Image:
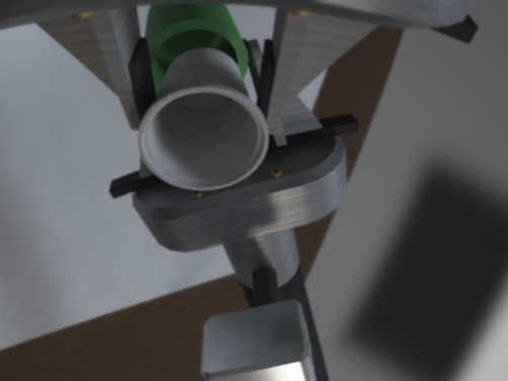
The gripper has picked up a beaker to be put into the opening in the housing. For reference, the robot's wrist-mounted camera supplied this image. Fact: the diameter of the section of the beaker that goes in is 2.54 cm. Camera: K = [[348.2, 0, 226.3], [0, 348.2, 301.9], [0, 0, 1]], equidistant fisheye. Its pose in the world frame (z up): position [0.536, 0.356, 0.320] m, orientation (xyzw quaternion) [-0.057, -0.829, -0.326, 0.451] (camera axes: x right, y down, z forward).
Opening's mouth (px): [195, 65]
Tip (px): [203, 80]
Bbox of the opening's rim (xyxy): [153, 29, 237, 98]
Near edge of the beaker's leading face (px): [197, 48]
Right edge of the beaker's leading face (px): [240, 76]
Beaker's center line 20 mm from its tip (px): [203, 108]
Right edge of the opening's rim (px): [237, 59]
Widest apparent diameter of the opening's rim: 84 px
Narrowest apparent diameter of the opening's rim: 68 px
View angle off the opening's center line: 28°
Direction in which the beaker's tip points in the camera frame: [-0.05, -0.88, 0.47]
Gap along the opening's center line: 7.7 mm
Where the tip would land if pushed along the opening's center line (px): [201, 70]
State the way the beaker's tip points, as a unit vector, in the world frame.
[-0.65, -0.40, -0.65]
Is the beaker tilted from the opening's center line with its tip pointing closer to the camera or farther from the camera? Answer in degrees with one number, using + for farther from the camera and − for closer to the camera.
6
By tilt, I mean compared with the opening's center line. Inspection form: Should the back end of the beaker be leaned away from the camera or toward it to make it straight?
The back end should be leaned 6° away from the camera.
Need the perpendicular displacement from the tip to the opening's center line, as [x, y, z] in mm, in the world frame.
[2.4, -1.5, -0.9]
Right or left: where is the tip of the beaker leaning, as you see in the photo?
right
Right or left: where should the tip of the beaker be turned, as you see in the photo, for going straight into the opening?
left
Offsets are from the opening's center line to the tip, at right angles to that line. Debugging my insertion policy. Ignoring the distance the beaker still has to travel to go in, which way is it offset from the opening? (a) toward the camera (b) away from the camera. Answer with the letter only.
b
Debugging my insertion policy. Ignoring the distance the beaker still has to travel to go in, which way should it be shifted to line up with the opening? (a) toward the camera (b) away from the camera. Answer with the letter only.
a
